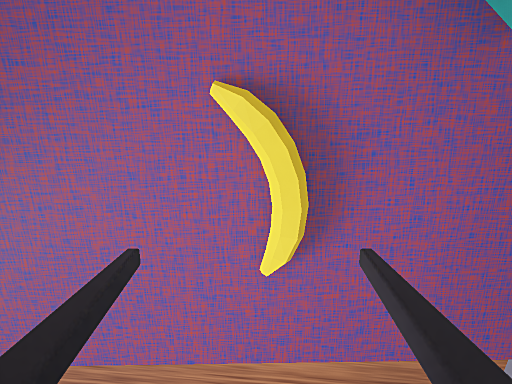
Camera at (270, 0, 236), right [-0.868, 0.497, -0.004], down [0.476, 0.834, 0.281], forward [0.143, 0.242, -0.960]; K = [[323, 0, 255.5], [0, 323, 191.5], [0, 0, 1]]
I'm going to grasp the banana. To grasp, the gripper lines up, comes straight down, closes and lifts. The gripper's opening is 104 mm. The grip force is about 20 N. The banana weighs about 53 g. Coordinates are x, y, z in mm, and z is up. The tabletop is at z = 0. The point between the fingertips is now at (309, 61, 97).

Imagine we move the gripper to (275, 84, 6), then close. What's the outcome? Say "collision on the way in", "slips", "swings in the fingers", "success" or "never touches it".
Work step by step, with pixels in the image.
Open fingertips: (237, 202) and (377, 202)
Their height above the table: 6 mm
Way in: clear.
The fingers overlap it by 17 mm from their tips.
Width at the pads: 26 mm
Once gripped, the pads press on it about 10° from head-on.
Weight: about 53 g
Center of mass: (275, 180), 21 mm horizontally from the middle of where it's gripped
The pads can hold that.
Answer: success

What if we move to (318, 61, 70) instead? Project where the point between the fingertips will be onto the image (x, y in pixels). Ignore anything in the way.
(236, 240)

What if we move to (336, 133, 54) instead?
(270, 327)
